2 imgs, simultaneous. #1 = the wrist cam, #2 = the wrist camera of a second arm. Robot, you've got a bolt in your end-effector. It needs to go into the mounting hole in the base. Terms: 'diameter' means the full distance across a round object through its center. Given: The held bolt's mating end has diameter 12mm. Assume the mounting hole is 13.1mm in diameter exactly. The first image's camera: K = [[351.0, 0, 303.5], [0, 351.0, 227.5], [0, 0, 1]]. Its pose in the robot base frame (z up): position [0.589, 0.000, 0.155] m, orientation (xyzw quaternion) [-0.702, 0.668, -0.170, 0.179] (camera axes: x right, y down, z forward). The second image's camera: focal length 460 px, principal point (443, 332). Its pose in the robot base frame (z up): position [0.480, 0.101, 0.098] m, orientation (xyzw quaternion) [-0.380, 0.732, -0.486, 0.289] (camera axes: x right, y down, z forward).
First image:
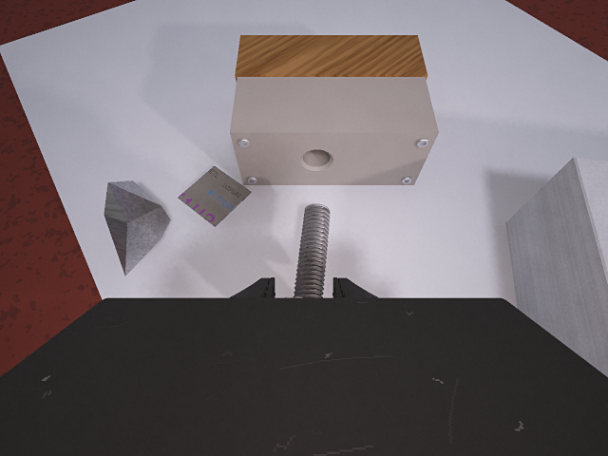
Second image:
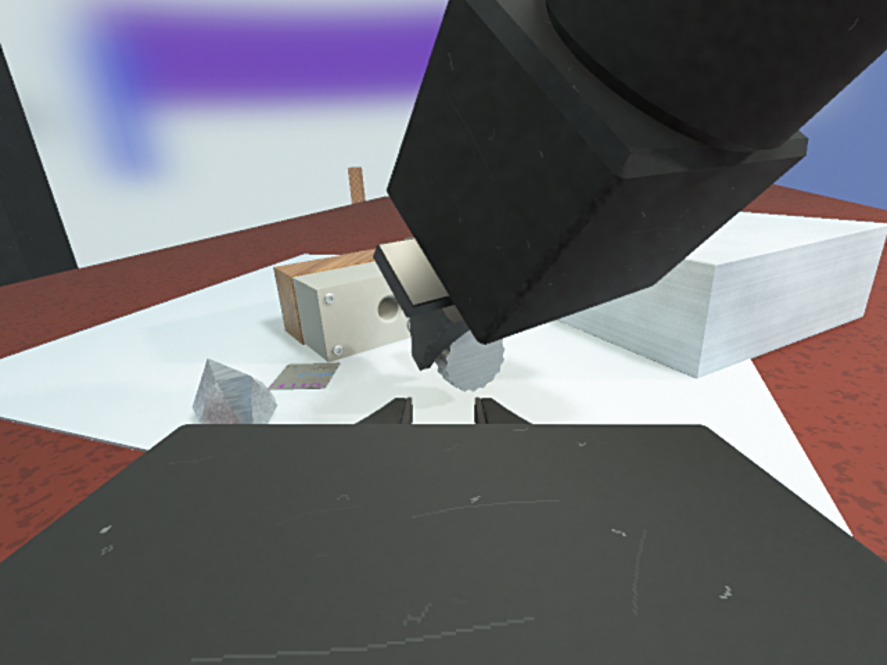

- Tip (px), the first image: (317, 210)
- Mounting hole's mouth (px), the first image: (316, 160)
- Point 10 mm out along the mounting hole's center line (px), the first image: (316, 177)
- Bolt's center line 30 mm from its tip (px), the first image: (310, 272)
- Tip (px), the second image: (416, 323)
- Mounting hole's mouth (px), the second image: (389, 309)
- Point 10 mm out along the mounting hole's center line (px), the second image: (398, 313)
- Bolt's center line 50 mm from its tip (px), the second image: (470, 355)
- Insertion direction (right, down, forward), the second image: [-0.58, -0.26, 0.77]
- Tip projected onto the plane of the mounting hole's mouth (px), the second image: (389, 310)
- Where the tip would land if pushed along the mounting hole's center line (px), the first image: (316, 162)
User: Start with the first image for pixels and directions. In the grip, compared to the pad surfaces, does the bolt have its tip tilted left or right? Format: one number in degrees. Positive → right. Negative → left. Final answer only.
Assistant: 6
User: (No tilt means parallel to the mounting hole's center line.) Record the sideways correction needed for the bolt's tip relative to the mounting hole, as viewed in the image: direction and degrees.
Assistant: Left, 6°
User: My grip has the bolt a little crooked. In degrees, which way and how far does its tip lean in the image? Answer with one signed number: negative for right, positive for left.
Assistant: -6°
